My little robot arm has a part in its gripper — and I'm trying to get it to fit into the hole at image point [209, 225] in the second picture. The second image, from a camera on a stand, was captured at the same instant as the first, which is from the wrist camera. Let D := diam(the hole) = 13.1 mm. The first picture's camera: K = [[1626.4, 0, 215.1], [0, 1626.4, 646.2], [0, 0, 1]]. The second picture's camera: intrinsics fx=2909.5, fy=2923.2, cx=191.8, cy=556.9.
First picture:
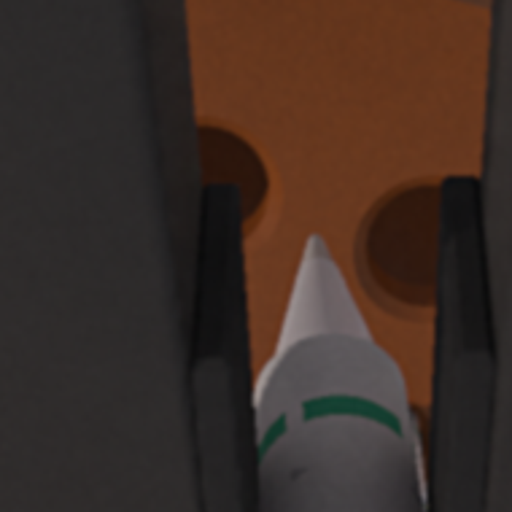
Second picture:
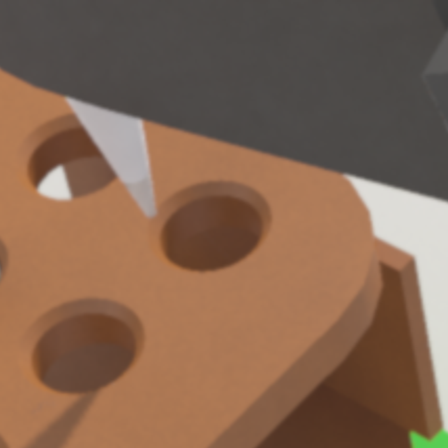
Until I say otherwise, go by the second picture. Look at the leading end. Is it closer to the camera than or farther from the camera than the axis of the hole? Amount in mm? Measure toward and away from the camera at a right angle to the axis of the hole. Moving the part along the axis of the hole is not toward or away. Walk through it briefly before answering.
The second picture: leading end at (151, 213), hole at (209, 225)
The first picture: leading end at (315, 240), hole at (204, 195)
Let g be the gap along the axis, d the offset away from the second picture's camera, and s the offset to the right in the second picture
s ≈ -6.5 mm
In the second picture it looks 3.1 mm out along the axis: 0.72 g + 0.7 d + 0.01 s = 3.1
In the first picture it looks 10.9 mm across the axis (right is positive): -0.68 d - 0.74 s = 10.9
Solving: g = 13.1 mm, d = -9.0 mm
Final answer: 9.0 mm closer
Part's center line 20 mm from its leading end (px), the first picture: (325, 349)
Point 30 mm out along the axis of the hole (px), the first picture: (185, 319)
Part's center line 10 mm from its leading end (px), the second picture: (127, 154)
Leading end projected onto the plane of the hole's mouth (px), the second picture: (171, 289)
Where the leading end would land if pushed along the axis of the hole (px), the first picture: (315, 191)
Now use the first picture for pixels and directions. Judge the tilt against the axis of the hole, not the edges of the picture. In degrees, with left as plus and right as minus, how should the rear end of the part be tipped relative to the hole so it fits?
+3°
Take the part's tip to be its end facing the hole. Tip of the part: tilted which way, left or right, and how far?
3° to the left
